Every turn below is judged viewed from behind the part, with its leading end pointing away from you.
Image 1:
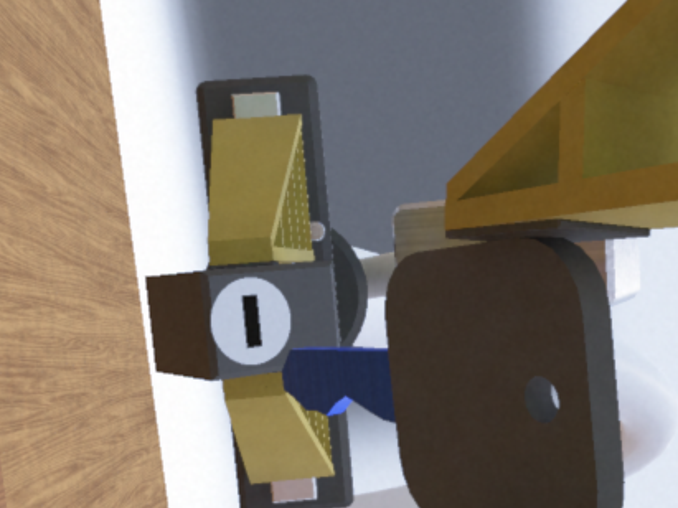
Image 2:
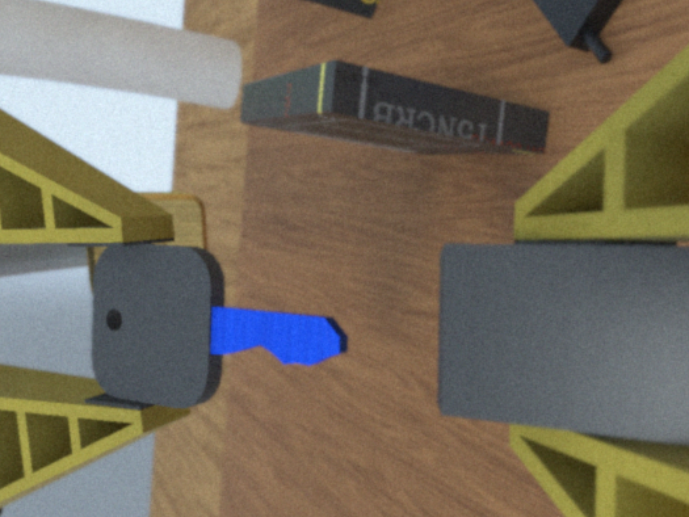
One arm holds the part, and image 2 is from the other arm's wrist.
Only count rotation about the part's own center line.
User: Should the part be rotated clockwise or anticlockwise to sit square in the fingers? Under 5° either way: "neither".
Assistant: clockwise

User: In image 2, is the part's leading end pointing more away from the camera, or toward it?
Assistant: toward

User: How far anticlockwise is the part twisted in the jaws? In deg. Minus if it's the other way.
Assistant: 6.8

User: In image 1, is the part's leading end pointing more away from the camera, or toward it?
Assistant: away
